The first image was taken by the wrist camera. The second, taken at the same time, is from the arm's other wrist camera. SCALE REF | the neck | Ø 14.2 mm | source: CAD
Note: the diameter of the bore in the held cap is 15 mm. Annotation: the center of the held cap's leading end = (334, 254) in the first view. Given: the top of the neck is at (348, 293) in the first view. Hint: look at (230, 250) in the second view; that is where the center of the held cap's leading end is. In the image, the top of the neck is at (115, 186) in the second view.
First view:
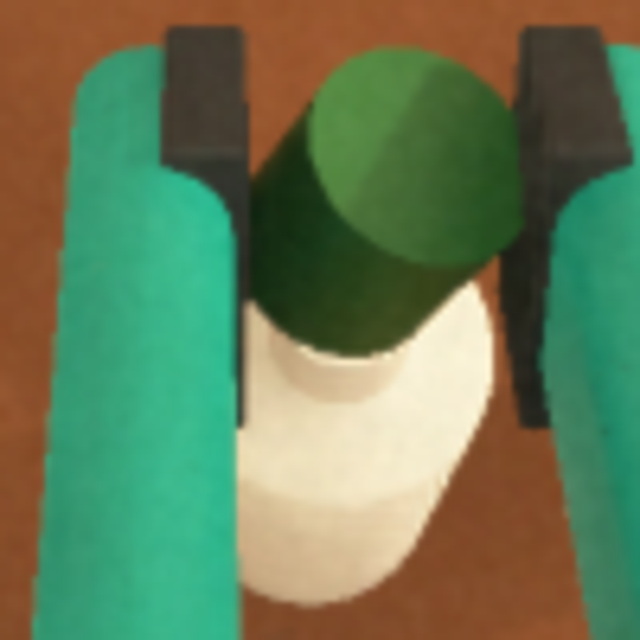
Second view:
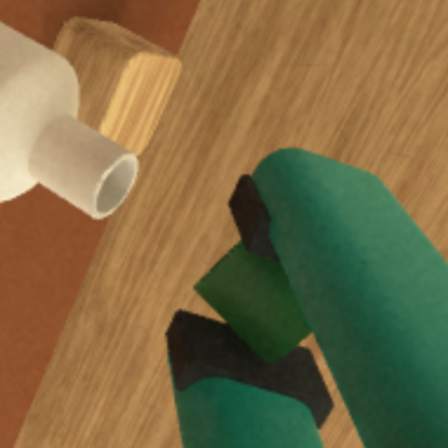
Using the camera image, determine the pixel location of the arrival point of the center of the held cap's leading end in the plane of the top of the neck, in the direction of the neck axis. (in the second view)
(110, 176)

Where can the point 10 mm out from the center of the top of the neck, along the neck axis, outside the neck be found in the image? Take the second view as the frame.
(158, 212)

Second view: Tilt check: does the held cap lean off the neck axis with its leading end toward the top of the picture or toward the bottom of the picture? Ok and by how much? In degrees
Up, 14°

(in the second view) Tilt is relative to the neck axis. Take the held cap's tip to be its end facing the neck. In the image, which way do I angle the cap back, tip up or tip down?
Tip down

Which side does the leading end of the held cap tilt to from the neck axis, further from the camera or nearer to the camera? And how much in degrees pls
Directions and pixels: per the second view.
Nearer, 17°

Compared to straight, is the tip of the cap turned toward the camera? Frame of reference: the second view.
Yes

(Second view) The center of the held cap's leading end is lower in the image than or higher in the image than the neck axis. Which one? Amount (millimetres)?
Higher, 1.1 mm

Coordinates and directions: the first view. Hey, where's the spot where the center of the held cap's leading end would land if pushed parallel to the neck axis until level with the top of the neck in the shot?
(320, 331)

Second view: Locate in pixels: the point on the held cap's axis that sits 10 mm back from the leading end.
(272, 291)

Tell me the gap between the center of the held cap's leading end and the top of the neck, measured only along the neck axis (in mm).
26.6 mm

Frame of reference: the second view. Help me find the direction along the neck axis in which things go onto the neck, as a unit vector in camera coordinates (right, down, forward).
[-0.76, -0.52, 0.39]

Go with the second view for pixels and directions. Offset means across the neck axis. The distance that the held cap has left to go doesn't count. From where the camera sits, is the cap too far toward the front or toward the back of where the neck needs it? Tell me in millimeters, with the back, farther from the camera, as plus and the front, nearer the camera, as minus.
-4.4 mm

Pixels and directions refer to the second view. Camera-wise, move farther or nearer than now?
Farther

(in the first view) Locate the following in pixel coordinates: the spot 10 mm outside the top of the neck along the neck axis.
(355, 264)

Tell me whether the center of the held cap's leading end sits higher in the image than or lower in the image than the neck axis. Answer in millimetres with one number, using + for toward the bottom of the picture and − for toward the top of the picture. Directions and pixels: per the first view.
3.7

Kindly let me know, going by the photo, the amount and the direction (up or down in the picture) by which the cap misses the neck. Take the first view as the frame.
Down, 3.7 mm
